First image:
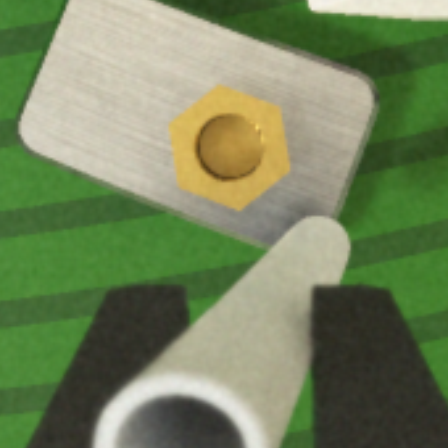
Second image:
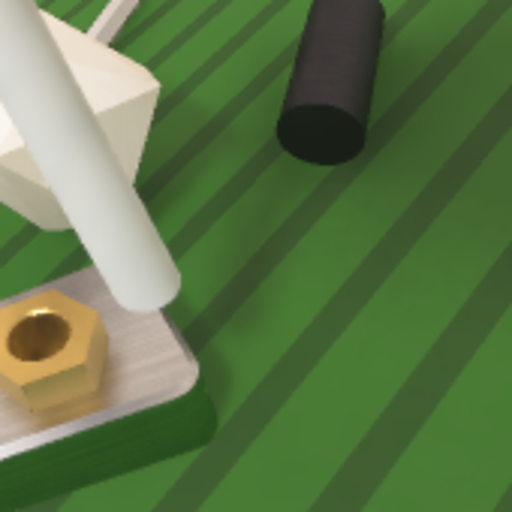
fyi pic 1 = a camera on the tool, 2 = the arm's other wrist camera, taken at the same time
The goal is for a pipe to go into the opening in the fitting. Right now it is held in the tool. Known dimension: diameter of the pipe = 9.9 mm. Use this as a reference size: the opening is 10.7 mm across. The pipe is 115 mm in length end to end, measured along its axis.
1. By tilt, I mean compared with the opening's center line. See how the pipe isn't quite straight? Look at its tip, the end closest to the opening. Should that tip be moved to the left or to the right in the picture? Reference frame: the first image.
Left
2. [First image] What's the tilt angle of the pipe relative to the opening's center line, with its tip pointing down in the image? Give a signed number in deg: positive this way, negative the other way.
0
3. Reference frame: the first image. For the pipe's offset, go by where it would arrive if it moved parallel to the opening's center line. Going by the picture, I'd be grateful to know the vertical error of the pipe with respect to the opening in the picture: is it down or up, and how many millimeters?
Down, 15.5 mm
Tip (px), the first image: (317, 247)
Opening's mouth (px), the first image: (229, 147)
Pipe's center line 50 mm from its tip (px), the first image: (287, 294)
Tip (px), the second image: (146, 285)
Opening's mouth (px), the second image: (37, 334)
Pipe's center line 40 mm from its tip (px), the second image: (31, 79)
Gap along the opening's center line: 10.3 mm
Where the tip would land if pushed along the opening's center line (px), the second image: (166, 335)
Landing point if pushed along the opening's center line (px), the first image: (314, 240)
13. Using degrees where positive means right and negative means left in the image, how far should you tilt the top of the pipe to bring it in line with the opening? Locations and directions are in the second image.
6°
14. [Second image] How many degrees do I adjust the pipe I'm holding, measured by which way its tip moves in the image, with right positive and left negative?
-6°
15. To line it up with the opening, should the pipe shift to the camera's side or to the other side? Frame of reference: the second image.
the other side
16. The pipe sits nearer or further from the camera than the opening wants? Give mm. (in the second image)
Nearer, 9.3 mm.
